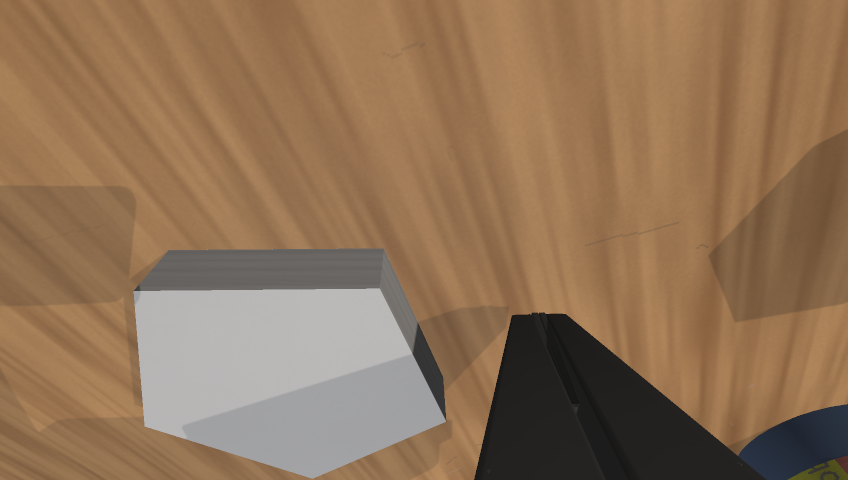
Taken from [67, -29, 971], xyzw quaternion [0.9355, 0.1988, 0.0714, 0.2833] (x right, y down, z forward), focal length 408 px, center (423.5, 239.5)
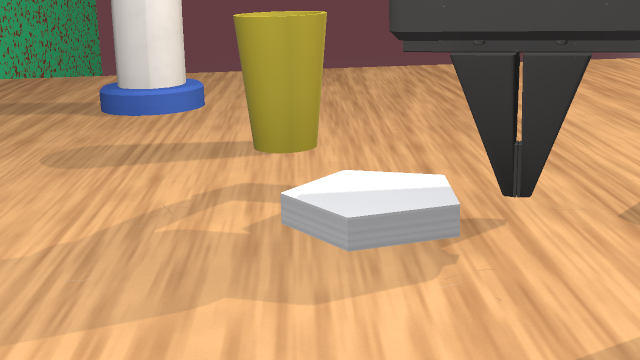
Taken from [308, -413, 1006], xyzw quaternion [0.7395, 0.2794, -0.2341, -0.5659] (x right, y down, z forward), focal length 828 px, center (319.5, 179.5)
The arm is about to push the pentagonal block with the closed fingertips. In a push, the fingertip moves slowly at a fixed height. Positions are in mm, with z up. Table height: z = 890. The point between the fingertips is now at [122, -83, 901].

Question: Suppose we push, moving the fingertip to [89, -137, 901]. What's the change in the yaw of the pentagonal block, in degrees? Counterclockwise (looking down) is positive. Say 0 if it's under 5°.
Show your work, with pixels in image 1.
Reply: The push goes from [535, 323] to [337, 413].
In image 1, it goes mostly left.
The center of mass is at [294, 370]. Projected to the push's height, it's at [291, 380].
The push's line passes below the center of mass.
Pushing left, below the center of mass, turns it clockwise.
Answer: -31

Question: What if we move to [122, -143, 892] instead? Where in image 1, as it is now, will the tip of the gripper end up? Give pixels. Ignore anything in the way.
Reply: [431, 420]

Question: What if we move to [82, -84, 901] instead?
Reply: [380, 273]

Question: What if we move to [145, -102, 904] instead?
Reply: [571, 400]
